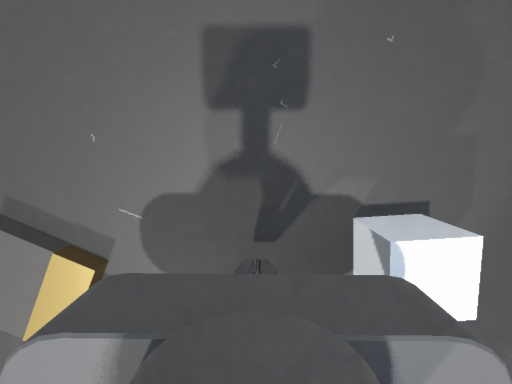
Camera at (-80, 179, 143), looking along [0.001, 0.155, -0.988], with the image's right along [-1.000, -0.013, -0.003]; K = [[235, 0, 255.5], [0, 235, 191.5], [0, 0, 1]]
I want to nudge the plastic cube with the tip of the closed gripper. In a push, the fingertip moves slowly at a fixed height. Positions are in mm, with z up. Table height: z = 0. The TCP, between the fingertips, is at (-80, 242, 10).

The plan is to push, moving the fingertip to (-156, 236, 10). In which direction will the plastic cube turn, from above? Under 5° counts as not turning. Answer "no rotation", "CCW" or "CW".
no rotation

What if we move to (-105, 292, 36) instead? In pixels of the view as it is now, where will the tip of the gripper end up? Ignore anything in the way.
(302, 375)

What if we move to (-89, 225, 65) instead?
(281, 286)

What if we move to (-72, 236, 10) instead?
(242, 251)

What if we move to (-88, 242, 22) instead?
(271, 272)

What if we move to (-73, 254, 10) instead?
(244, 280)
